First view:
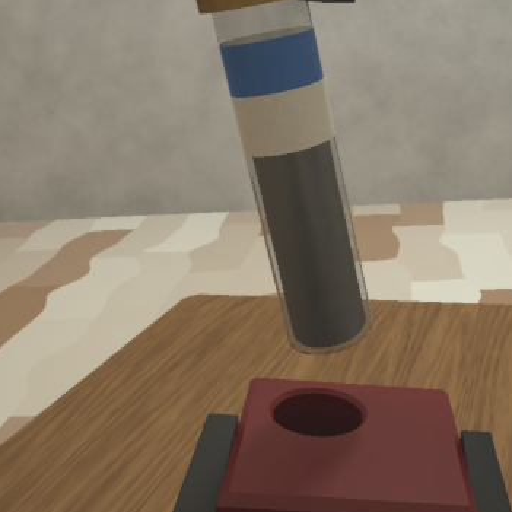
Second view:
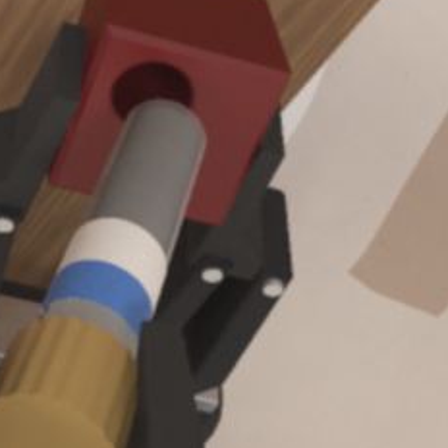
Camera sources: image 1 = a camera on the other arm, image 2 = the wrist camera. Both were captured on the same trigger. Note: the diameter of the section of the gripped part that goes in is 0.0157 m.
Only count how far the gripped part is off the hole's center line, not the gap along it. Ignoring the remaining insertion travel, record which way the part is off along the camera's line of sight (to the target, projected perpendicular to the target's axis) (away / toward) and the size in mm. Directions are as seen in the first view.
Away, 2.0 mm
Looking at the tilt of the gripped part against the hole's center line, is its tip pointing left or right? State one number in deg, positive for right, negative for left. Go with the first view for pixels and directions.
16
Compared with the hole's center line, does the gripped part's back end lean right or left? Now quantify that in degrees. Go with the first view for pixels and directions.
left, 16 degrees
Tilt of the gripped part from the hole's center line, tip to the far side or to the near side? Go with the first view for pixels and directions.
far side
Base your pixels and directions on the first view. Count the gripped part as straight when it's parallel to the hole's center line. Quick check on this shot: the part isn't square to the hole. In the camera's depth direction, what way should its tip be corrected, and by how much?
Toward the camera, 4°
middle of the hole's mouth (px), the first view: (318, 410)
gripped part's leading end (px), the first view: (331, 334)
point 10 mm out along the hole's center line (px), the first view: (323, 359)
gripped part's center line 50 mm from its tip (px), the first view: (273, 66)
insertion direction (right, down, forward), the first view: [-0.10, 0.98, 0.17]
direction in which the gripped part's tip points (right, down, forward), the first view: [0.18, 0.95, 0.25]
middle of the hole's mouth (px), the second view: (152, 99)
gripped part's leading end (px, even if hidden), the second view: (166, 132)
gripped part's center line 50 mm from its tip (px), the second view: (95, 317)
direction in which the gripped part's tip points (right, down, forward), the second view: [0.25, -0.41, 0.88]
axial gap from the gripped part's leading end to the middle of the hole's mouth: 13.9 mm
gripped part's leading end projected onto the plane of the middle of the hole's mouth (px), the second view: (160, 92)
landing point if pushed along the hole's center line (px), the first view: (325, 405)
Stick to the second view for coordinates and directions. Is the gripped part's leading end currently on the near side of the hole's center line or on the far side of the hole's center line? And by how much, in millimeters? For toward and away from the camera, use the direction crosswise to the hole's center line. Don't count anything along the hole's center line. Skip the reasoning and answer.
near side, 1.3 mm
